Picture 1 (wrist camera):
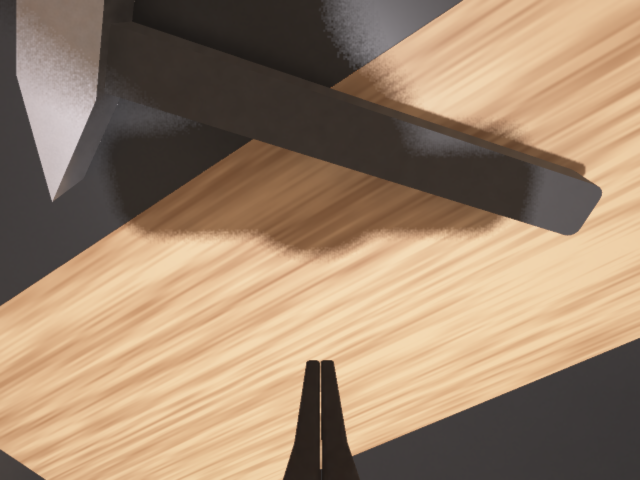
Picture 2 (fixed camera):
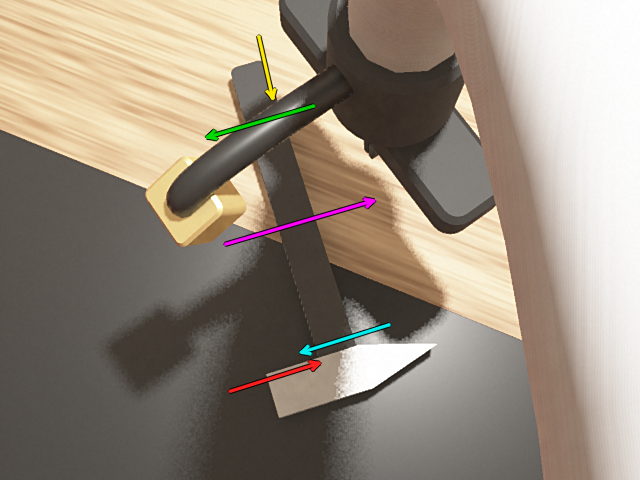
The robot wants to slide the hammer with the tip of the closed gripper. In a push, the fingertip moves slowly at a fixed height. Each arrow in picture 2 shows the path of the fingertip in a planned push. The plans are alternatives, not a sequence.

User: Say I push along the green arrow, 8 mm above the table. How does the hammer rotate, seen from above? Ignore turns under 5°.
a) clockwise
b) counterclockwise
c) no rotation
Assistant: b

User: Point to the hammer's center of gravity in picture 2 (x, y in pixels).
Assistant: (333, 356)

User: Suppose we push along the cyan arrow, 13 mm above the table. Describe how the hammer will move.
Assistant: It slides, and turns counterclockwise by about 30° (seen from above).
